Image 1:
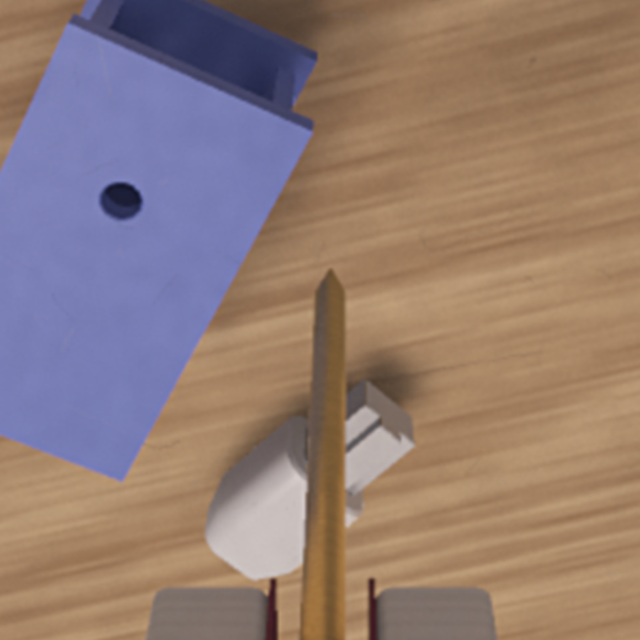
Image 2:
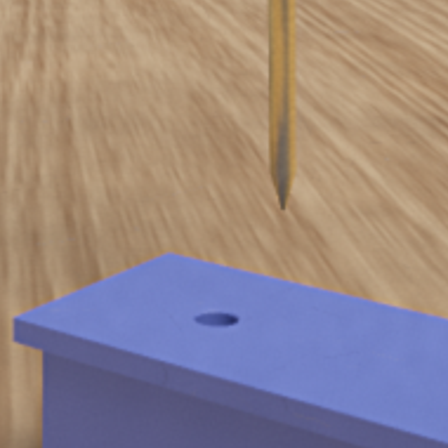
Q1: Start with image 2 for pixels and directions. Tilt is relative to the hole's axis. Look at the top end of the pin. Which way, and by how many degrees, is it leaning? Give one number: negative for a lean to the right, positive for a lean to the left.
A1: +2.4°
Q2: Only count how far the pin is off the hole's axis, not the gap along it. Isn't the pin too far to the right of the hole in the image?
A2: Yes
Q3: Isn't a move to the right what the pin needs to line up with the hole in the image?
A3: No
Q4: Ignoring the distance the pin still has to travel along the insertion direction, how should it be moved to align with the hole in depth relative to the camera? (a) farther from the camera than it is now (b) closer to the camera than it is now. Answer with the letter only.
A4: b
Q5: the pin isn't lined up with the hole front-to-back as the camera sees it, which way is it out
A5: back, away from the camera
